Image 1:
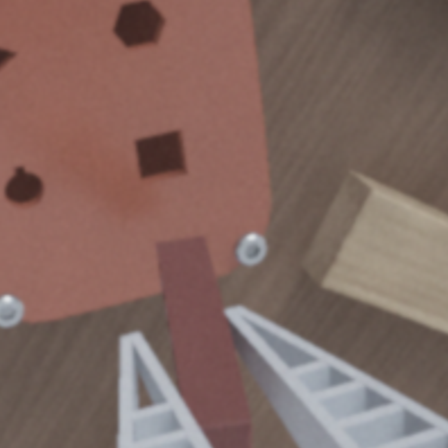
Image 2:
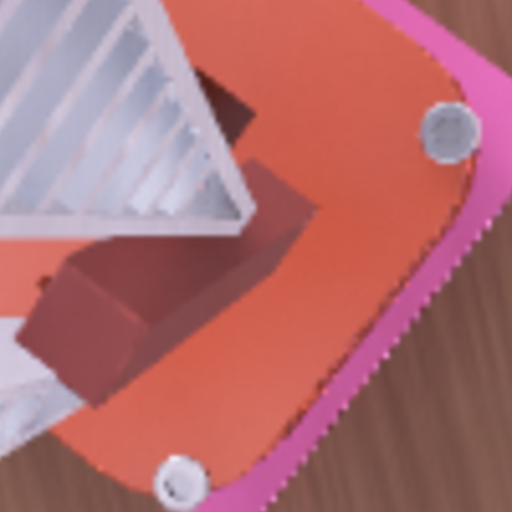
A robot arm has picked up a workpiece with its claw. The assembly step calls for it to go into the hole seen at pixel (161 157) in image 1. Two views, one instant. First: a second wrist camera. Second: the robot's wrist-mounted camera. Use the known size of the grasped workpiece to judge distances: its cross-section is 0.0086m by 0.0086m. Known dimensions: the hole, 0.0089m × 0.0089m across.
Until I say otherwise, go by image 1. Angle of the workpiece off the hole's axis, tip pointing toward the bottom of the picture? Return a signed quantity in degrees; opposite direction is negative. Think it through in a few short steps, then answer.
Tip at (182, 259)
30 mm back along its center line: (204, 363)
If it were straight, that would be at (244, 352)
The difference has a component of 12.0 px toward the bottom of the picture
At about 5.93 px/mm, that's 12.0 / 5.93 = 2.0 mm
Its tail end leans asin(2.0 / 30) = 4° that way, so its tip points toward the top of the picture
Answer: -4
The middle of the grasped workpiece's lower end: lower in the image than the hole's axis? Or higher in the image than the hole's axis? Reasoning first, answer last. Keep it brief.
Tip at (182, 259), hole at (161, 157)
Gap along the axis ≈ 13.4 mm
Pushed straight in, it lands at (159, 226)
Its miss has a component of 69.9 px toward the bottom of the picture
Scale that way ≈ 5.09 px/mm
Offset = 69.9 / 5.09 = 13.7 mm
Answer: lower
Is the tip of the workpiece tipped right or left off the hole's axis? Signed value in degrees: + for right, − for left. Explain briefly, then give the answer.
Tip at (182, 259)
30 mm back along its center line: (204, 363)
If it were straight, that would be at (244, 352)
The difference has a component of 36.1 px left
At about 6.26 px/mm, that's 36.1 / 6.26 = 5.8 mm
Its tail end leans asin(5.8 / 30) = 11° that way, so its tip points right
Answer: 11
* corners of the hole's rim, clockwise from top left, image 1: (134, 140), (181, 129), (187, 174), (141, 185)
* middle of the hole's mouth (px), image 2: (202, 122)
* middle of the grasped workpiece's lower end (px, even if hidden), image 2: (264, 214)
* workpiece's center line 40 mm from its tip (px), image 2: (118, 309)
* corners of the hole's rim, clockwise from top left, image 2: (194, 64), (257, 113), (209, 178), (147, 130)
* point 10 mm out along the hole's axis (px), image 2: (180, 118)
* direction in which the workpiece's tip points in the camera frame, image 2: [0.35, -0.30, 0.89]
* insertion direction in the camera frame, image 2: [0.25, -0.13, 0.96]
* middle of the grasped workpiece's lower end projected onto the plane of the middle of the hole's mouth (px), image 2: (287, 212)
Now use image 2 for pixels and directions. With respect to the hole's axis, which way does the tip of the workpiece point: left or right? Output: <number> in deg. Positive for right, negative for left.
6
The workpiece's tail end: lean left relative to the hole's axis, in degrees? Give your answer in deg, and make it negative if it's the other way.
6
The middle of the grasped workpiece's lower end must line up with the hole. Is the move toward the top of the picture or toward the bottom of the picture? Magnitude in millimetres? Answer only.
up, 9.9 mm
